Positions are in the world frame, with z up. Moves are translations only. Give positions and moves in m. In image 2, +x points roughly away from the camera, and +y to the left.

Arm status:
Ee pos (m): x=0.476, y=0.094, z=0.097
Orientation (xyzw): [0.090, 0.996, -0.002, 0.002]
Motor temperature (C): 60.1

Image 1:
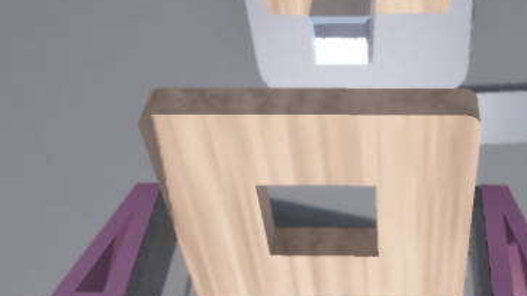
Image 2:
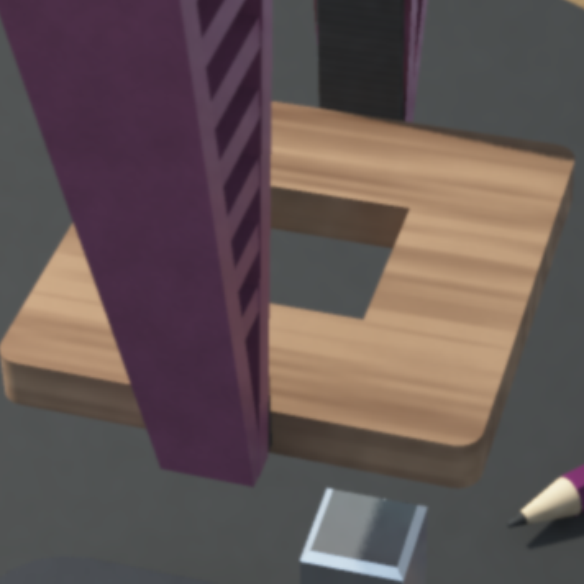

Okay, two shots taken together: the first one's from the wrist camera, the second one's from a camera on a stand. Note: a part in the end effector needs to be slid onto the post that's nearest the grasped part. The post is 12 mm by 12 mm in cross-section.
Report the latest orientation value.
[0.090, 0.996, -0.002, 0.002]
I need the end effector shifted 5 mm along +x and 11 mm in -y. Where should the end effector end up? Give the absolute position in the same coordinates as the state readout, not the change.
x=0.481, y=0.083, z=0.097
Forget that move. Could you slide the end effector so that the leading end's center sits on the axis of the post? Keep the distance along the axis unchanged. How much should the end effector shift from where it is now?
x=-0.002, y=-0.007, z=0.000
